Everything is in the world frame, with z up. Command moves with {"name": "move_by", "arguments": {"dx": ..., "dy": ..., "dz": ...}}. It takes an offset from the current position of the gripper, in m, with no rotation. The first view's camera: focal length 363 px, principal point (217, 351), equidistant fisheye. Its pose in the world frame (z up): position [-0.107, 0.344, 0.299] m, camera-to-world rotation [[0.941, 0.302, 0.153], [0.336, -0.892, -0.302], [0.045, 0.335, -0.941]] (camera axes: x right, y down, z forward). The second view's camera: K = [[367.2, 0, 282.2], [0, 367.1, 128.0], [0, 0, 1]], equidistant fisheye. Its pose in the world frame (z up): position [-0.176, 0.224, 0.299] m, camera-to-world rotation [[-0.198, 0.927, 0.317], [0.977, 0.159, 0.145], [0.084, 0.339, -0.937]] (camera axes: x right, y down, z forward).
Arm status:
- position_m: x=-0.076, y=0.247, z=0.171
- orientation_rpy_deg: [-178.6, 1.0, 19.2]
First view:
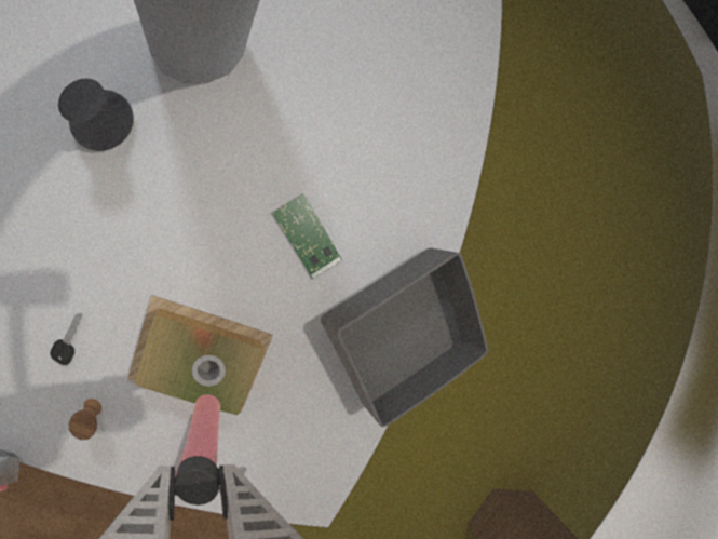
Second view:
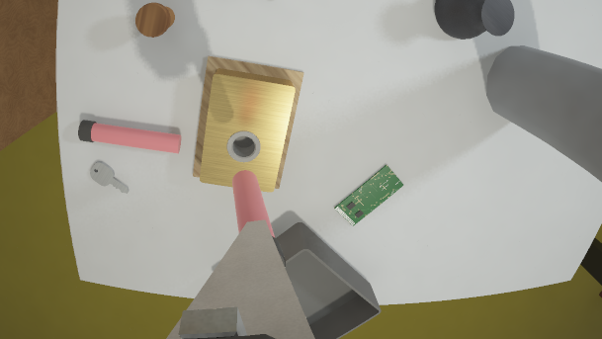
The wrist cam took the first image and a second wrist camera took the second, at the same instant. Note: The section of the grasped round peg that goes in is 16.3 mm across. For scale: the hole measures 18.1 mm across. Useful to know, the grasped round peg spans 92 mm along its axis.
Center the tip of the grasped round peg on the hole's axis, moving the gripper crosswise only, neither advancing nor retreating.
{"name": "move_by", "arguments": {"dx": 0.003, "dy": -0.001, "dz": 0.000}}
